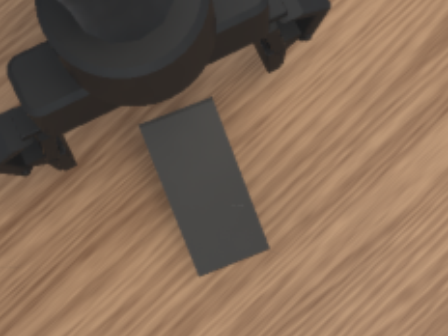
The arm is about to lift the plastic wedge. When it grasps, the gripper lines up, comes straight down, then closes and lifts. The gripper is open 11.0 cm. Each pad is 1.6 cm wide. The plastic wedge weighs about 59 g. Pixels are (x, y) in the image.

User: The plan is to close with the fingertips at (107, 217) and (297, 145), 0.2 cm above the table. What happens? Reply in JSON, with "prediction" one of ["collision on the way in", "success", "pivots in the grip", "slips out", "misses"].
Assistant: {"prediction": "success"}
